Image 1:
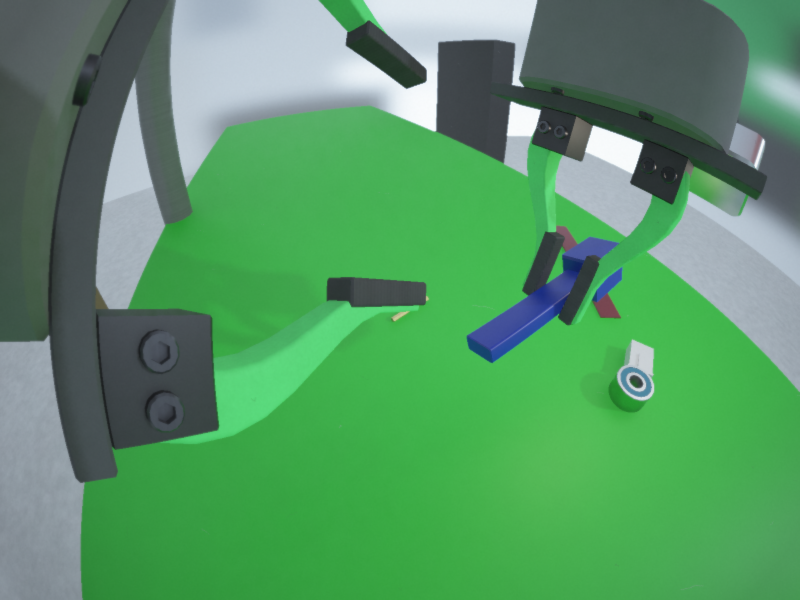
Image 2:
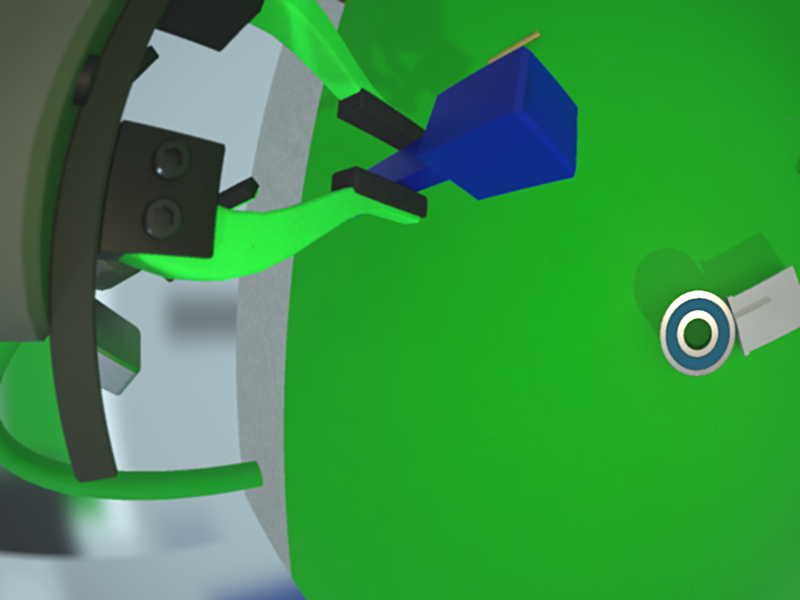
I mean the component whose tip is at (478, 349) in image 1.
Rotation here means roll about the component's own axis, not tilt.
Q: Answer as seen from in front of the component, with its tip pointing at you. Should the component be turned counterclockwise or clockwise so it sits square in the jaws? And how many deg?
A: 18.3 degrees clockwise
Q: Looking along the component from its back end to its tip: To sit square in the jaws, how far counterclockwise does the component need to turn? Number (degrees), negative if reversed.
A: 18.3
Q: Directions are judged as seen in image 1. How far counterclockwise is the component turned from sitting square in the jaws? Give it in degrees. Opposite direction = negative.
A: 18.3
